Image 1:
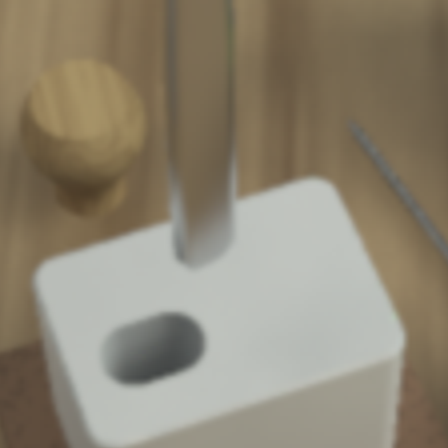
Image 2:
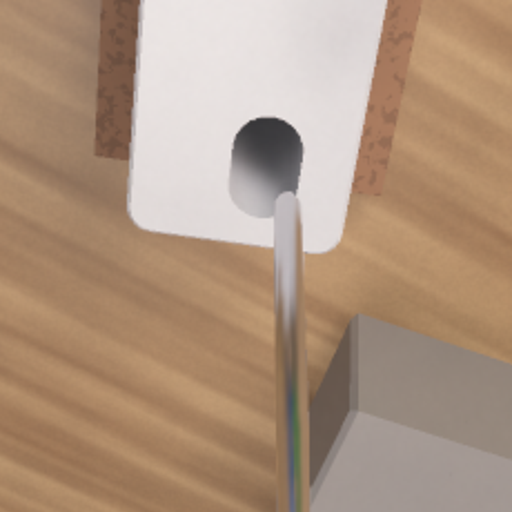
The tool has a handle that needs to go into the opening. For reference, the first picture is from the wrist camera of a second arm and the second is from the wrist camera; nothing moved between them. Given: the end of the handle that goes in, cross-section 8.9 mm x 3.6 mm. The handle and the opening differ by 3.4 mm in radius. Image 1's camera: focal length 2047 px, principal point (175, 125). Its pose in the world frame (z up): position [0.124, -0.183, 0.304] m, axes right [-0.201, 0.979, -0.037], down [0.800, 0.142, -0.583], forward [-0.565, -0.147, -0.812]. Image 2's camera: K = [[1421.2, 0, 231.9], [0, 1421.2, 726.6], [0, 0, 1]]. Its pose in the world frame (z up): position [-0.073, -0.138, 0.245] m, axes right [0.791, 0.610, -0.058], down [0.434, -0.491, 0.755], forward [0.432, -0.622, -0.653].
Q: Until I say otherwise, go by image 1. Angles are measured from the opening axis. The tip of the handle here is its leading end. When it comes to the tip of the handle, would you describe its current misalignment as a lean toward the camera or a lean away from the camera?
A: Away
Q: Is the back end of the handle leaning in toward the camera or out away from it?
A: toward
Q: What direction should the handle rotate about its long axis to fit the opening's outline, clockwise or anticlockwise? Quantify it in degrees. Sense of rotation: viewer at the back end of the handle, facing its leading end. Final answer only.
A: clockwise, 8°
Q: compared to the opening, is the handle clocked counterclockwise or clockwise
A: counterclockwise
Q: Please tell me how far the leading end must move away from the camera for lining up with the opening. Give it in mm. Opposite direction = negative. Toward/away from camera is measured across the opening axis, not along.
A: +0.7
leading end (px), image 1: (205, 258)
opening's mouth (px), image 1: (152, 348)
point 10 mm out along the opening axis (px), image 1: (149, 313)
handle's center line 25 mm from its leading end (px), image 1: (202, 158)
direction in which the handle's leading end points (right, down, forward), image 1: [0.03, 0.54, 0.84]
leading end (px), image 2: (287, 210)
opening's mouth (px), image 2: (265, 168)
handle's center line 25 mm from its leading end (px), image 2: (289, 320)
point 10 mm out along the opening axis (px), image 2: (262, 203)
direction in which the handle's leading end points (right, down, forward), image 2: [0.01, -0.77, 0.64]
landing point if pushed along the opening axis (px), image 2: (292, 121)
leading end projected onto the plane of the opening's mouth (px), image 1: (209, 348)
